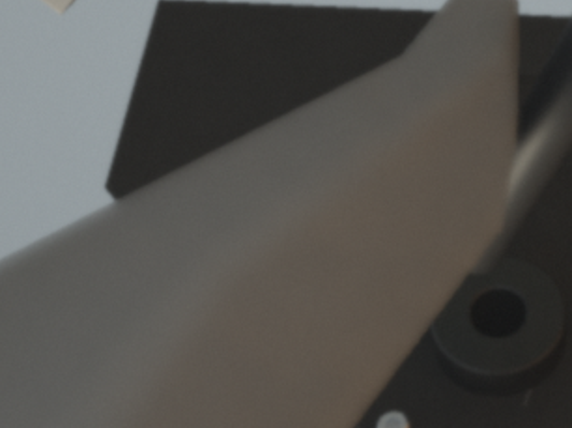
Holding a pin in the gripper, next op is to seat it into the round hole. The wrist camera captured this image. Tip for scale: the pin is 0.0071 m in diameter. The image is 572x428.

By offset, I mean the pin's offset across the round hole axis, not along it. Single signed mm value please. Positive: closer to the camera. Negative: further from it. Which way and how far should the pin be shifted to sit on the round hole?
1.4
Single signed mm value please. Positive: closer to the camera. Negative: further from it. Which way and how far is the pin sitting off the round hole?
-1.4
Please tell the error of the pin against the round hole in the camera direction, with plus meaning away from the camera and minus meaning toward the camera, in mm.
+1.4 mm
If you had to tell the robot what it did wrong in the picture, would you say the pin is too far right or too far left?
I'd say it's too far left.
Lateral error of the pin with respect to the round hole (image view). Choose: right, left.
Left
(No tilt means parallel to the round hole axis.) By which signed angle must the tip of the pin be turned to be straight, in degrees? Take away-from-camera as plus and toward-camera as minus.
-8°
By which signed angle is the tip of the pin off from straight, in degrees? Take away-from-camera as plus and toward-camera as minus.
+8°
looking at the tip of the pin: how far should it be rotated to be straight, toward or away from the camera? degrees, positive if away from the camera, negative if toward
-8°
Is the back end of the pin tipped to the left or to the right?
right
